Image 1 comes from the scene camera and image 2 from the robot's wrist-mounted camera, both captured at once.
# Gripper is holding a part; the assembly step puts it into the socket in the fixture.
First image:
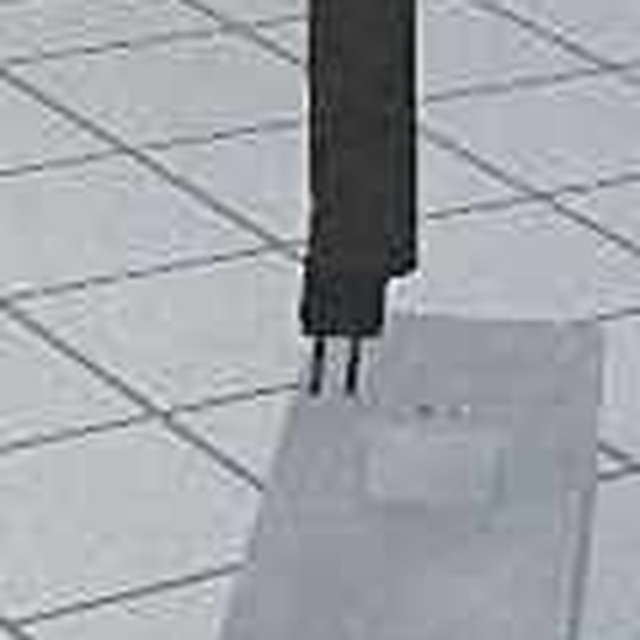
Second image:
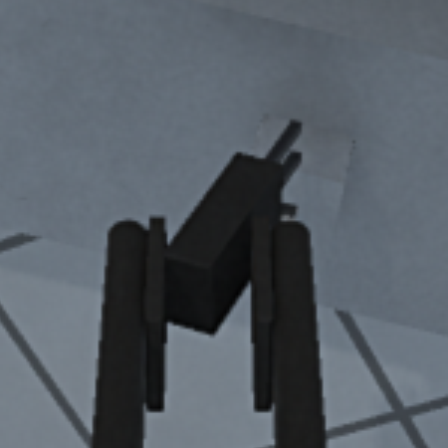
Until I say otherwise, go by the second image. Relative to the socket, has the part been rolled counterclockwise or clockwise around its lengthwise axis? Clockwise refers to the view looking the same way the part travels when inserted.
Counterclockwise
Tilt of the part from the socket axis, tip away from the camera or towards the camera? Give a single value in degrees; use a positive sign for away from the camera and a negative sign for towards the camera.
-6
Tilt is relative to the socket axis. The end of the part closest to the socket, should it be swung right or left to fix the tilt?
It should be swung left.
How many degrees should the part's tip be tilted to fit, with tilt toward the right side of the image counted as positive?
-13°
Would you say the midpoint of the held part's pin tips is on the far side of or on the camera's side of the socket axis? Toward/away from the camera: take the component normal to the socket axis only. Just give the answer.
Camera's side
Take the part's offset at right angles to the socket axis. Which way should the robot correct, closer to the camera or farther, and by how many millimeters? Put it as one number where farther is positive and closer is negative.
+10.9 mm
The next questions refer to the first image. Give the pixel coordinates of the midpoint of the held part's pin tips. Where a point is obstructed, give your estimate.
[331, 392]
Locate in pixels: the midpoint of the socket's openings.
[439, 409]
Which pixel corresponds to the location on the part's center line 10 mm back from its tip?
[341, 313]
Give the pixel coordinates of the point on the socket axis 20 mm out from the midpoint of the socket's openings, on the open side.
[446, 227]
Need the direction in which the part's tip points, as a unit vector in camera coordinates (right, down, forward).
[-0.19, 0.81, 0.56]
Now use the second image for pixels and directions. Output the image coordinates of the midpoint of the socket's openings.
[284, 225]
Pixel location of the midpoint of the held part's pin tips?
[296, 140]
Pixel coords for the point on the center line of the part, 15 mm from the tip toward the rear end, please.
[231, 234]
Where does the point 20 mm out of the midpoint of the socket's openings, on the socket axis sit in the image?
[250, 354]
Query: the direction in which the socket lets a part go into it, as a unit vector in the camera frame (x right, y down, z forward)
[0.18, -0.59, 0.79]
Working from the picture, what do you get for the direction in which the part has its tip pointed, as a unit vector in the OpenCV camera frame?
[0.42, -0.59, 0.69]
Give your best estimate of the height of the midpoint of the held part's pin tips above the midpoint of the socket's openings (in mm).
1.5
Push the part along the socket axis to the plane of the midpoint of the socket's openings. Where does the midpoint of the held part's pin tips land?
[299, 132]
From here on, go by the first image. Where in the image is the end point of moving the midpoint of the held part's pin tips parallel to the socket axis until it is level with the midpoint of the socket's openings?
[331, 405]
